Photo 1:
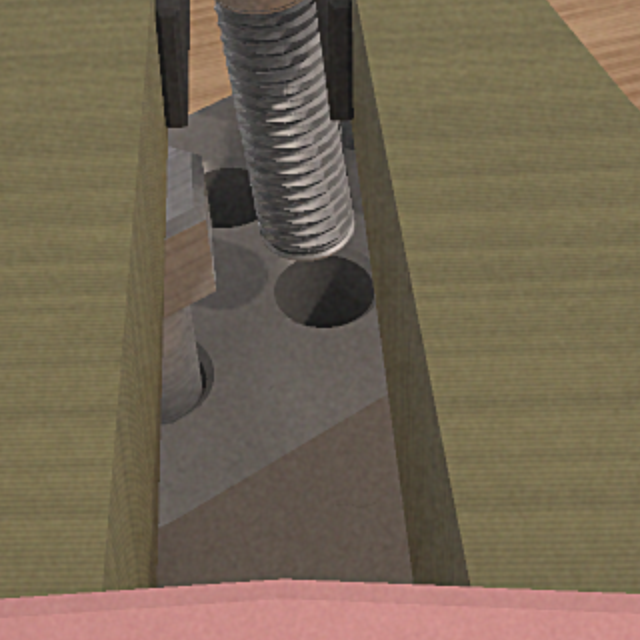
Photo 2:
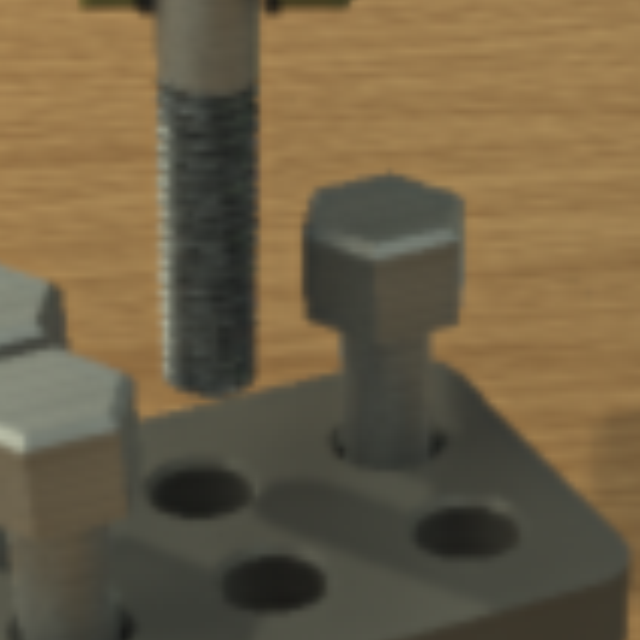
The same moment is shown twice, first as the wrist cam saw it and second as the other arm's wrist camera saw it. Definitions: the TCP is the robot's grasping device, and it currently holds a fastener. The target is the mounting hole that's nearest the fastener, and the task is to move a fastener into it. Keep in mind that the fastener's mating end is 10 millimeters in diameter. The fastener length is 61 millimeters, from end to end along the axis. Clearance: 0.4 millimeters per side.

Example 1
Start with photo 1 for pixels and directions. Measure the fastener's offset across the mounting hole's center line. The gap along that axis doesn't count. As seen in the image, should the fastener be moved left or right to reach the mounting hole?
Right
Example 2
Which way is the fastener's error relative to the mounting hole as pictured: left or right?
Left
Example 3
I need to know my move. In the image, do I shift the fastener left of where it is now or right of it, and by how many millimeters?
Right of it, 1.1 mm
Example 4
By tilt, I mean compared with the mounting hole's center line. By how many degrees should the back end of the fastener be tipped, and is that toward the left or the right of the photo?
3°, toward the right.
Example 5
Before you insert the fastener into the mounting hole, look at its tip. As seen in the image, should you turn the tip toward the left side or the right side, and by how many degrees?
The left side, 3 degrees
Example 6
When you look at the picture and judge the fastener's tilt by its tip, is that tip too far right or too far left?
The tip is too far right.
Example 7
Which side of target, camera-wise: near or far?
Near.
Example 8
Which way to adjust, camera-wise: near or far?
Far.
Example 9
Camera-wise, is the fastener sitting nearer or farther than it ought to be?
nearer
